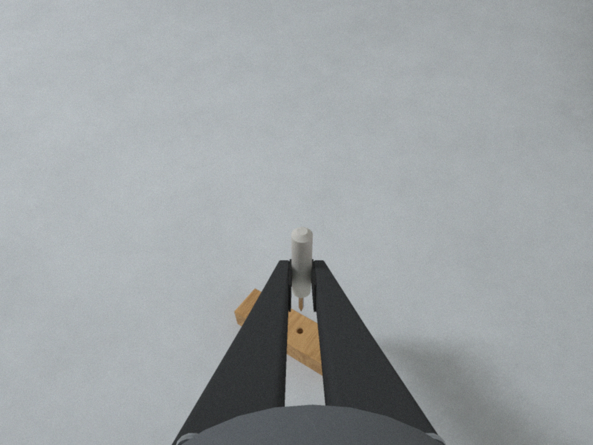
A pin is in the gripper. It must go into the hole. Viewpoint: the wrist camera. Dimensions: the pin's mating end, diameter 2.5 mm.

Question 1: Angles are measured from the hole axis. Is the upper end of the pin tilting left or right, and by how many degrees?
Right, 3 degrees
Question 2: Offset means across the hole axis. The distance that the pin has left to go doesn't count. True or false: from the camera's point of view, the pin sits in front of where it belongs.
False
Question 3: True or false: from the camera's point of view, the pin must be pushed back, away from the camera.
False
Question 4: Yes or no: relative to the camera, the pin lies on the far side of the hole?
Yes
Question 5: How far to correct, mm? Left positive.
1.2 mm
